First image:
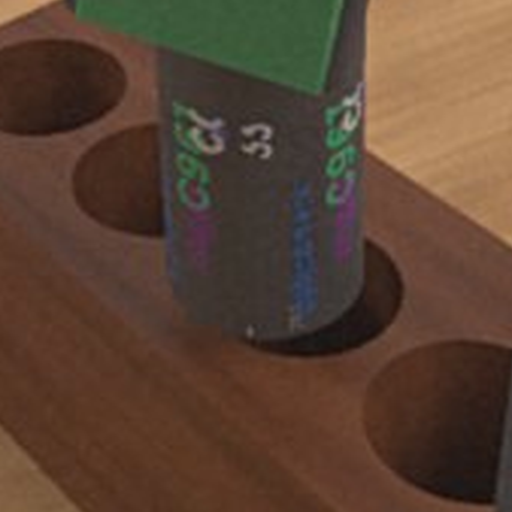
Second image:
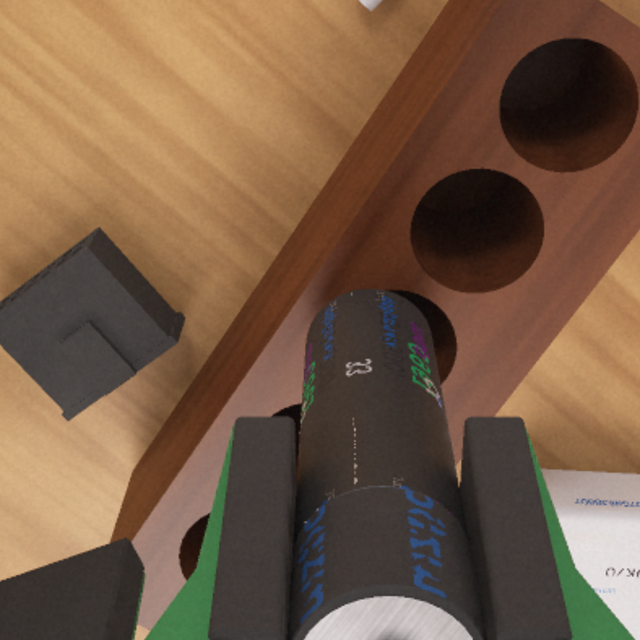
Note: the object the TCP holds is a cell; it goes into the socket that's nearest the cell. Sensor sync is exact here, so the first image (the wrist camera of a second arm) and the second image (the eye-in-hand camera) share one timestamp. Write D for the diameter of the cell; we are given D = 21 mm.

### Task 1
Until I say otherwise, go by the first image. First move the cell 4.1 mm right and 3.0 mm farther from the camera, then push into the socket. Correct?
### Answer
Yes. It's already straight, so go ahead.
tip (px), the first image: [265, 272]
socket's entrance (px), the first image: [302, 286]
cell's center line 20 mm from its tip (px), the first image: [261, 122]
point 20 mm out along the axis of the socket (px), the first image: [301, 140]
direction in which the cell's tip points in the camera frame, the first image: [0.06, 0.87, 0.49]
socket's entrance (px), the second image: [392, 348]
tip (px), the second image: [369, 345]
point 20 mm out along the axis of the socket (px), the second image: [398, 411]
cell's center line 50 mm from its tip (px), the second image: [380, 543]
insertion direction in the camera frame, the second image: [0.00, -0.30, 0.95]
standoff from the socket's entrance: 4.6 mm
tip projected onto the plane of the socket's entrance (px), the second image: [368, 332]
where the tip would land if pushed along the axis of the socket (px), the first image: [265, 305]
